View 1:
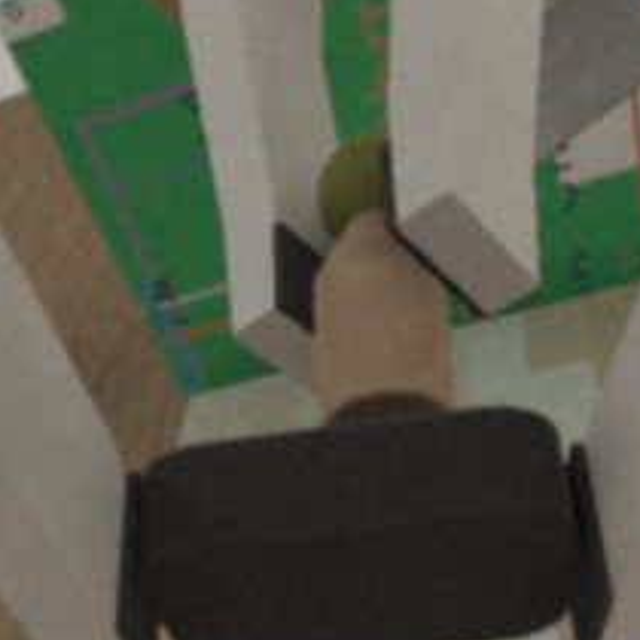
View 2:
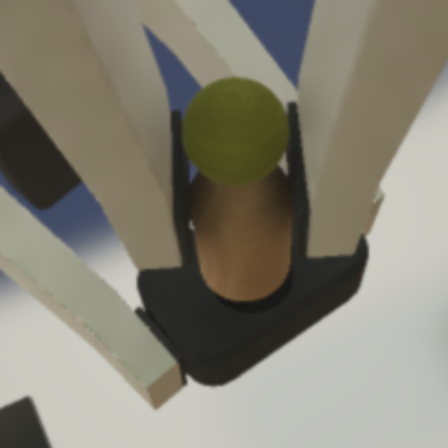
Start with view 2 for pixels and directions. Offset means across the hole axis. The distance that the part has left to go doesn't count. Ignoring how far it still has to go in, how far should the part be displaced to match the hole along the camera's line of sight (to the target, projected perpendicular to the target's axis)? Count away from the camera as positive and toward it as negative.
+2 mm
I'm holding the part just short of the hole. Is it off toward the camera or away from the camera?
It's off toward the camera.
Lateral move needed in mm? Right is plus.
1 mm
